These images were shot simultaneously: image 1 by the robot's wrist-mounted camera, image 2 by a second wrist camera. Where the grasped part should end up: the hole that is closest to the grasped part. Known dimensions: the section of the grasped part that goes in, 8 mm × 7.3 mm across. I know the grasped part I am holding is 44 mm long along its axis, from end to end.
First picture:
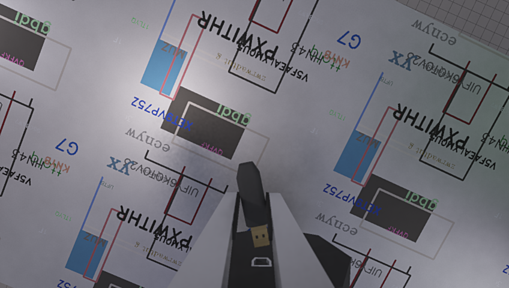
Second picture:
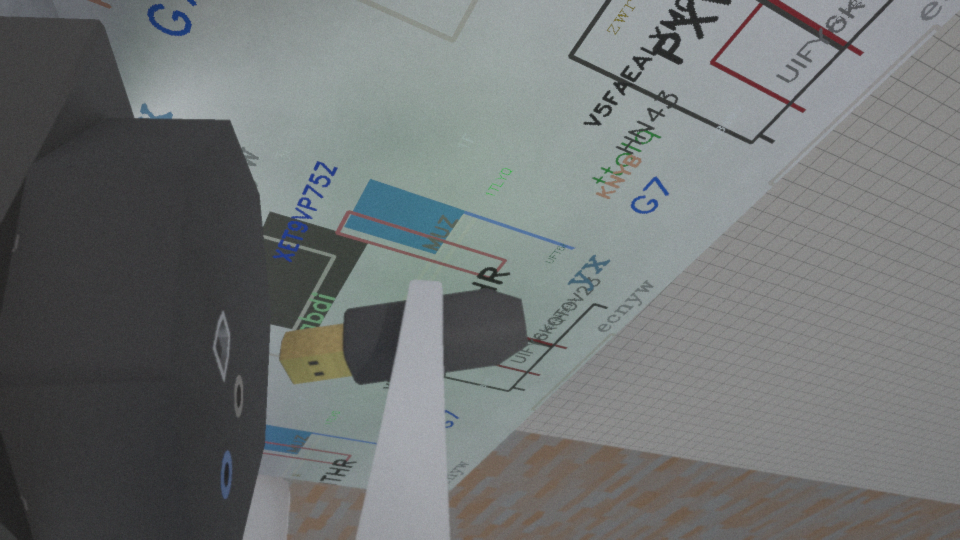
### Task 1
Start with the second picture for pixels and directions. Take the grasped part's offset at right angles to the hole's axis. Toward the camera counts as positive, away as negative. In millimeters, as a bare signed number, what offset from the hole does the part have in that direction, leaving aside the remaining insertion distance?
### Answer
1.9
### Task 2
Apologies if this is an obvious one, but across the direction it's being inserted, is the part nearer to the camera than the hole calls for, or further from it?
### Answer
nearer
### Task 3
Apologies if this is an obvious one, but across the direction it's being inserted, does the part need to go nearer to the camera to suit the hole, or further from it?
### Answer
further
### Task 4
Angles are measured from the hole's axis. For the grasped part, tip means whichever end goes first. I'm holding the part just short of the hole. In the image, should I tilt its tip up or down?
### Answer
Up
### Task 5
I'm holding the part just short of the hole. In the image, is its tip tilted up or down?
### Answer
Down
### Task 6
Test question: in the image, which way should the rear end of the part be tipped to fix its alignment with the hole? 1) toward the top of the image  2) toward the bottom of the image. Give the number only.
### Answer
2
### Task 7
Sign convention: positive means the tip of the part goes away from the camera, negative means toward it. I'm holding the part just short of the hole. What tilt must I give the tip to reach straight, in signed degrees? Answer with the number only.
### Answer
-10.0
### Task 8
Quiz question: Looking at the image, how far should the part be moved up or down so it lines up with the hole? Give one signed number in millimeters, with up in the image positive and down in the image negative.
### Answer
+2.7 mm
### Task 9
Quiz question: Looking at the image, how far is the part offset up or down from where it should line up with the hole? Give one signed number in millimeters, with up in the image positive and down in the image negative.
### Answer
-2.7 mm
